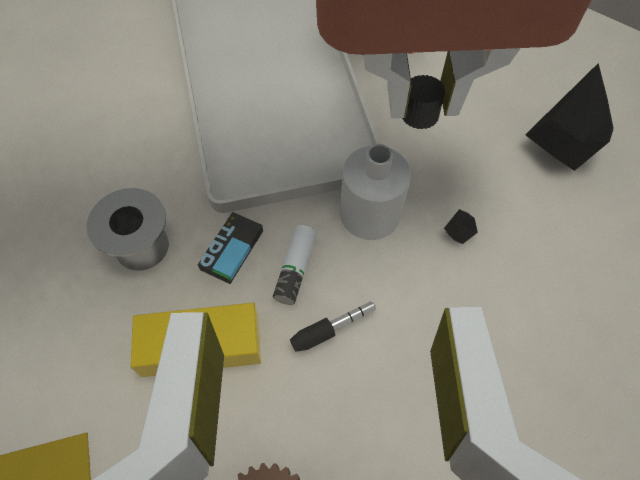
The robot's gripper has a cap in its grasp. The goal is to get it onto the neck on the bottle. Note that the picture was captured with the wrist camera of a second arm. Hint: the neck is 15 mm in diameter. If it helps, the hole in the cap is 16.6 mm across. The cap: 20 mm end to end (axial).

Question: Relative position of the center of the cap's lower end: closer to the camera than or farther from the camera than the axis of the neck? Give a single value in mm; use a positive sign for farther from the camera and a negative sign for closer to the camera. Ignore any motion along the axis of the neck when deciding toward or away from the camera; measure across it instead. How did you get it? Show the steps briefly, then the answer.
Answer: Leading end at [419, 115], neck at [379, 154]
Gap along the axis ≈ 11.1 mm
Pushed straight on, it lands at [416, 127]
Its miss has a component of 32.6 px farther from the camera
Scale that way ≈ 1.38 px/mm
Offset = 32.6 / 1.38 = 23.6 mm
So: 23.6
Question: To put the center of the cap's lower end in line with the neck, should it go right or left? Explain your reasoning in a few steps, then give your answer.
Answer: Leading end at [419, 115], neck at [379, 154]
Gap along the axis ≈ 11.1 mm
Pushed straight on, it lands at [416, 127]
Its miss has a component of 31.0 px right
Scale that way ≈ 1.74 px/mm
Offset = 31.0 / 1.74 = 17.8 mm
So: left
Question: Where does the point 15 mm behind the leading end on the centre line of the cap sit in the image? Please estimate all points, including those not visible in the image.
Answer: [423, 95]
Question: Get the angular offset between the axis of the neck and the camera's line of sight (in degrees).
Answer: 37°
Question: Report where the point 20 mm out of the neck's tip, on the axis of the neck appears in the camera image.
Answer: [383, 131]
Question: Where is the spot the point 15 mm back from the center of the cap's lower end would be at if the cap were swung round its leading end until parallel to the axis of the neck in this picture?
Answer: [424, 96]
